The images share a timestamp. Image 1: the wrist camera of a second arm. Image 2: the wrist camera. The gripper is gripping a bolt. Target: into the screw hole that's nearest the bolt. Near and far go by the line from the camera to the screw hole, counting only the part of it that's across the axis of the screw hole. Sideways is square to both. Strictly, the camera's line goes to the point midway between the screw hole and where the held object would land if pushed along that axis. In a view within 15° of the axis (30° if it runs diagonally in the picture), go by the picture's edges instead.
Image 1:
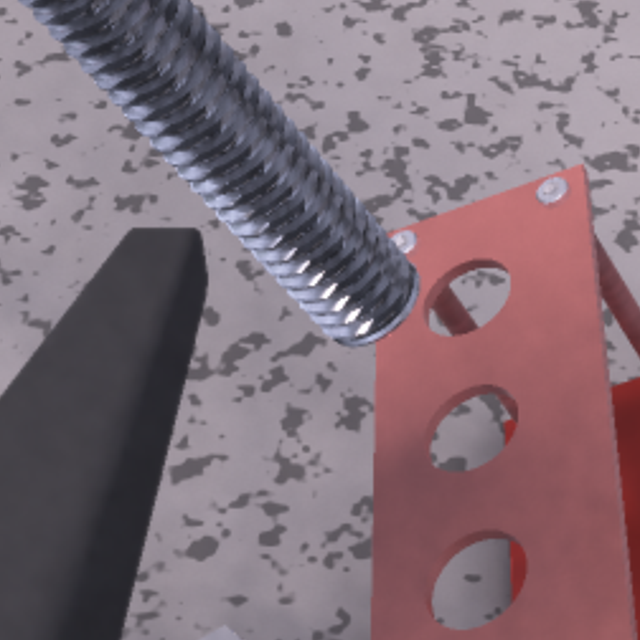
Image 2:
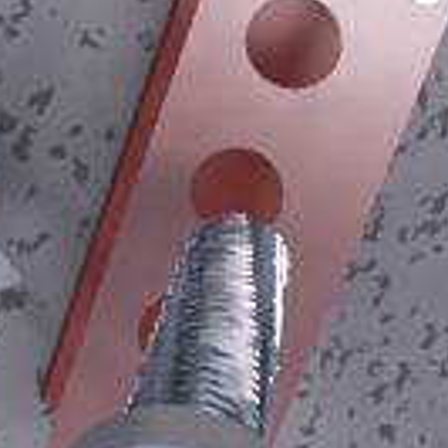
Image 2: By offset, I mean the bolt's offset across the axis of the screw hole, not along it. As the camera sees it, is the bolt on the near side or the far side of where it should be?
the far side
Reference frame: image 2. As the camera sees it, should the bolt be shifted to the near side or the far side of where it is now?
the near side
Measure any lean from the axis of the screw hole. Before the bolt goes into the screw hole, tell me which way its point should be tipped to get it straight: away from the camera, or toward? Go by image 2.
Toward
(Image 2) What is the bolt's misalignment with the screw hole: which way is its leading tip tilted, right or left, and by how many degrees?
Right, 3 degrees
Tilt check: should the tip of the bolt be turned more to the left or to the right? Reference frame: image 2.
left
